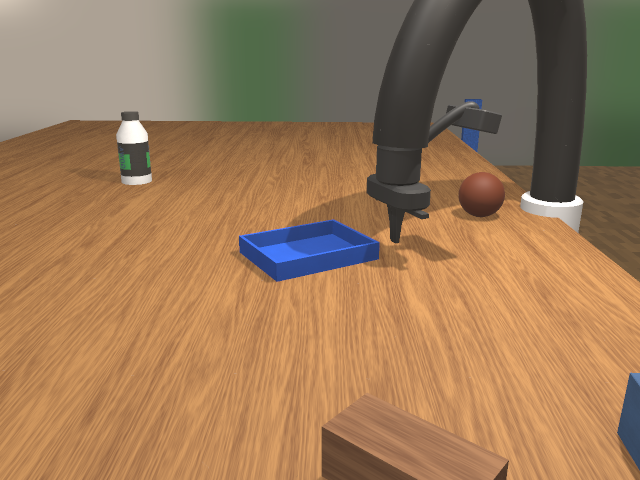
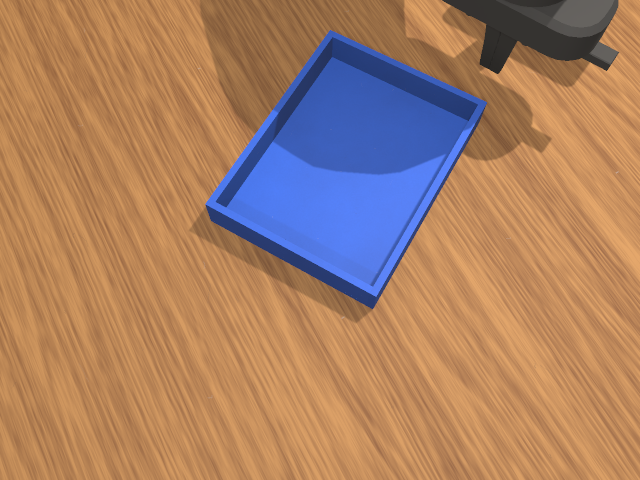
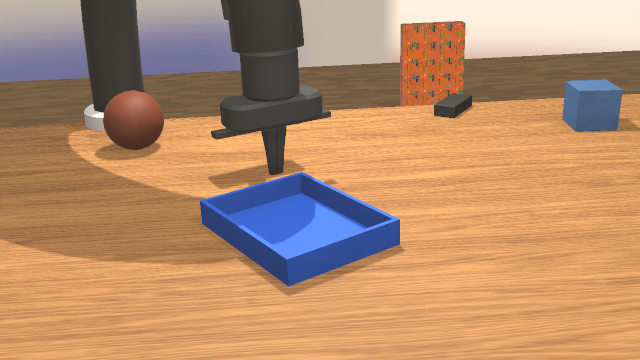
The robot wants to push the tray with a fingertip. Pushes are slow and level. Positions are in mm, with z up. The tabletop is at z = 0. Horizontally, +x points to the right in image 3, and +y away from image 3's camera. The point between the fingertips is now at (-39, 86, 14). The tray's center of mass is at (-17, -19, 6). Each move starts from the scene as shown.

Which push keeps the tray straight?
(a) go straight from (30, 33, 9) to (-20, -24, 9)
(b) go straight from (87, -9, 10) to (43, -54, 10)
(a)

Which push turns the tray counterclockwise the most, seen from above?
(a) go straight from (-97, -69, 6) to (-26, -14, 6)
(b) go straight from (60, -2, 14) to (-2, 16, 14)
(b)

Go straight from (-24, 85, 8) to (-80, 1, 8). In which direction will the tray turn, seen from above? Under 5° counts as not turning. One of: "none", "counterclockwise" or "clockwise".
counterclockwise

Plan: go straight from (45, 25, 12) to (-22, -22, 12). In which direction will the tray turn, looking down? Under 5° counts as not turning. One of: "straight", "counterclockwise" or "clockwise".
straight

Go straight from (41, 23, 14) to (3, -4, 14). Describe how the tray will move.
It slides along with almost no turn.

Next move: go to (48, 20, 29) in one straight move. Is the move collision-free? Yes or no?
No
